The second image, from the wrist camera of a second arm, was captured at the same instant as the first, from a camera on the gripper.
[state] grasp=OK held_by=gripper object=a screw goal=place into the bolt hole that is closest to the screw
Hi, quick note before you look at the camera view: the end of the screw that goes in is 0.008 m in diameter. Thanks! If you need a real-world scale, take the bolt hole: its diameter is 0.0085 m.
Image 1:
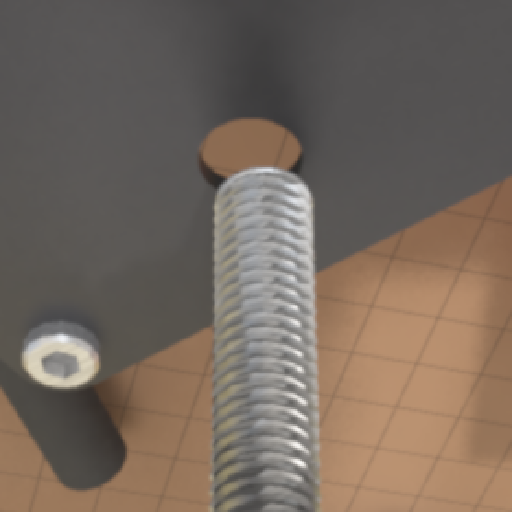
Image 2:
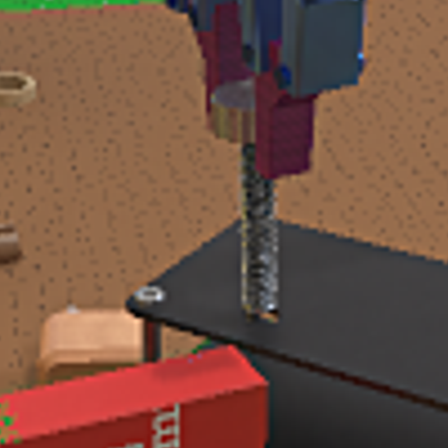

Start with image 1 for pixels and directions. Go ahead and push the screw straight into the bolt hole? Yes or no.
No. Move the screw 1 mm left and 1 mm closer to the camera. Then push it straight in.
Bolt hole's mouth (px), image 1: x=250, y=159
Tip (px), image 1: x=263, y=199
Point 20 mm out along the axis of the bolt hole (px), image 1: x=251, y=338
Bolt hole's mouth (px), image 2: x=262, y=314
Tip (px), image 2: x=259, y=305
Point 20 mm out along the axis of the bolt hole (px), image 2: x=264, y=237
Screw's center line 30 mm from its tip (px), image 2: x=257, y=187
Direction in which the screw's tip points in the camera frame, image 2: [0.06, 0.84, 0.54]
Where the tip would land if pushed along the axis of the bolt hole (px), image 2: x=258, y=317
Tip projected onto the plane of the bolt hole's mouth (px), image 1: x=263, y=173
